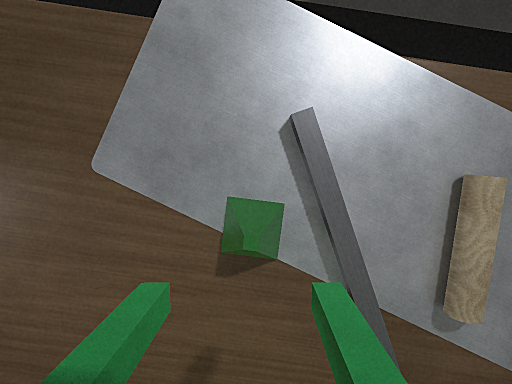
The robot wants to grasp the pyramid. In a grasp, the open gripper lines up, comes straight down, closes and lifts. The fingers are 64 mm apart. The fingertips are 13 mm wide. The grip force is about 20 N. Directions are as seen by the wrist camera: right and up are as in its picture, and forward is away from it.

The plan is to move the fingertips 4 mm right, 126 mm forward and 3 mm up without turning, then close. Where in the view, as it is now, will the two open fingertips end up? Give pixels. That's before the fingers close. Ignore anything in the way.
[213, 245] and [291, 245]

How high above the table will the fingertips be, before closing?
37 mm

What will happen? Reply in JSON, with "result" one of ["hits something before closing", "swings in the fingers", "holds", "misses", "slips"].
{"result": "holds"}

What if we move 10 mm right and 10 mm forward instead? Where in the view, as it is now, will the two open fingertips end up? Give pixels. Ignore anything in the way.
[196, 290] and [329, 289]
